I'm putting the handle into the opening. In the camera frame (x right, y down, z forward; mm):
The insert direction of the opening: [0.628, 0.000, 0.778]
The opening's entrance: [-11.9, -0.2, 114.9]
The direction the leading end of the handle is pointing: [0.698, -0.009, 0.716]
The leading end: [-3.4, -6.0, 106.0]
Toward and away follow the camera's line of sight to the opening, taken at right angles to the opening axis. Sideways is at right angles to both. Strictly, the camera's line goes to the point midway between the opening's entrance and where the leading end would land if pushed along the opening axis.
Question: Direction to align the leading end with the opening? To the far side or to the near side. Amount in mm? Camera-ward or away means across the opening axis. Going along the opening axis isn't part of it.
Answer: far side, 12.0 mm
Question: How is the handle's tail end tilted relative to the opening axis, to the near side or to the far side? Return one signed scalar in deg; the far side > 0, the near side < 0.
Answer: +5
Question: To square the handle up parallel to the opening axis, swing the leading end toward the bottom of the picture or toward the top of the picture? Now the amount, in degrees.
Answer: down, 1°
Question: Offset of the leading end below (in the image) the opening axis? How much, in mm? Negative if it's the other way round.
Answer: -6.2
